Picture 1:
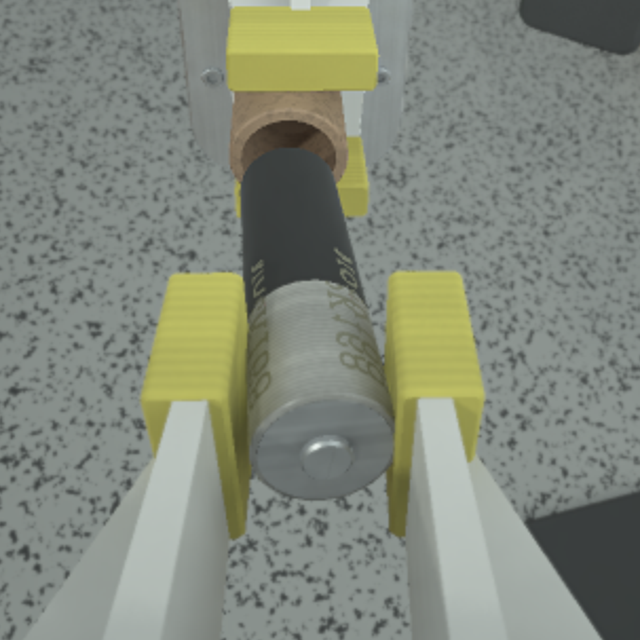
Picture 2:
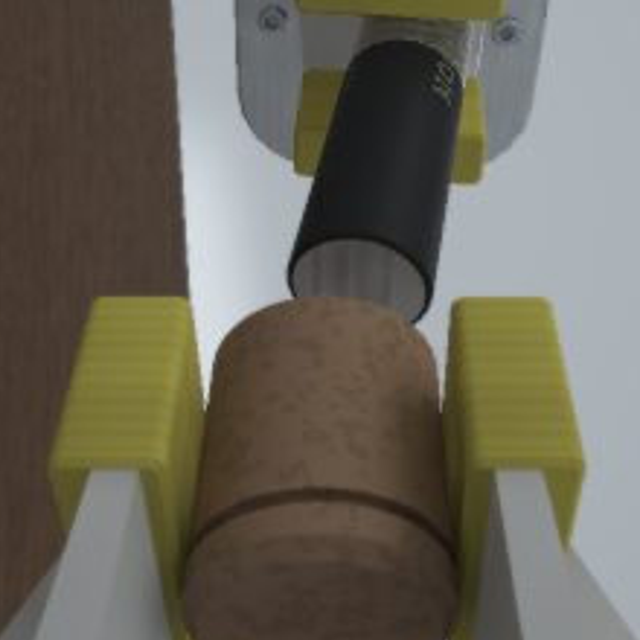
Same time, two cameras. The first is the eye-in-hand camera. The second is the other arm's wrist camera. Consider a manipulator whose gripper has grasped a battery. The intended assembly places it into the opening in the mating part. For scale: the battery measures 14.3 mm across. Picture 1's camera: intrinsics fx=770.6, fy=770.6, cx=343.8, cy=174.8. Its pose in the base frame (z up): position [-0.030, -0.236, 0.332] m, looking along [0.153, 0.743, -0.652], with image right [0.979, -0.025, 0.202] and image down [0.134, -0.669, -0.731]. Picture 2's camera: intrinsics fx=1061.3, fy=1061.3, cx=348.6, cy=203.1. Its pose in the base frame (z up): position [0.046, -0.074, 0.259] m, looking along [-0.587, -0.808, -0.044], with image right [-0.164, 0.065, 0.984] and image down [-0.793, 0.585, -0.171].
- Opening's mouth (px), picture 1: (288, 159)
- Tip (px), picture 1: (288, 188)
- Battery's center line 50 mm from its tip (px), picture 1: (326, 451)
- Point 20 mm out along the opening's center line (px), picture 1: (290, 243)
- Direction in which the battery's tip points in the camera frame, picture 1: [-0.13, -0.48, 0.87]
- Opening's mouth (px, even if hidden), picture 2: (325, 374)
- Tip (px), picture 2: (358, 288)
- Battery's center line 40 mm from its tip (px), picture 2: (410, 56)
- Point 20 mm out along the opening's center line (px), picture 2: (328, 228)
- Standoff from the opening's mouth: 11.2 mm
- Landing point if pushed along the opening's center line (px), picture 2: (359, 376)
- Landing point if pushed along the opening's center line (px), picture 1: (287, 144)

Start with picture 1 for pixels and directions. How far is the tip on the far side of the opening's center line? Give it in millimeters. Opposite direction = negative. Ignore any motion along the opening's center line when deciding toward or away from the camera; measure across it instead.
-3.0

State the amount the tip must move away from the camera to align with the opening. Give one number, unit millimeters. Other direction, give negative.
3.0

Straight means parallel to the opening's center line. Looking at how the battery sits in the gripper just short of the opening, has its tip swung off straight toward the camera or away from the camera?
Its tip has swung 10° away from the camera.

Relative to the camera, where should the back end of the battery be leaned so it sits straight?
Away from the camera

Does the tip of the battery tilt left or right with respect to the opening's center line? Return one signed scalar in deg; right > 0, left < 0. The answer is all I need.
-4

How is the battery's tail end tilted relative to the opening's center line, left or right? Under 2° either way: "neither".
Right

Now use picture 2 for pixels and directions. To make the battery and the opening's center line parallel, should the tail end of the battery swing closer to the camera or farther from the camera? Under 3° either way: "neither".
Farther

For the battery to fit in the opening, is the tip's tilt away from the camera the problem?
Yes
